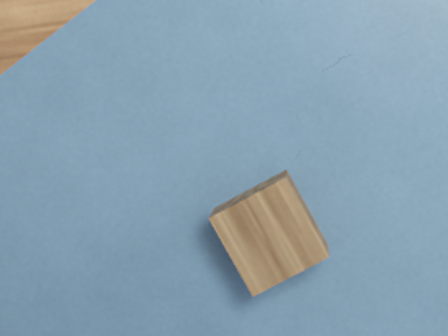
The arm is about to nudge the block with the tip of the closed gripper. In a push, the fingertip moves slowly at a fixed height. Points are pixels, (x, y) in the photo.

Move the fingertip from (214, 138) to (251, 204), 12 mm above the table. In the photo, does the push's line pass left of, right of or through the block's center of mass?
Through it

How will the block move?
It slides along with almost no turn.
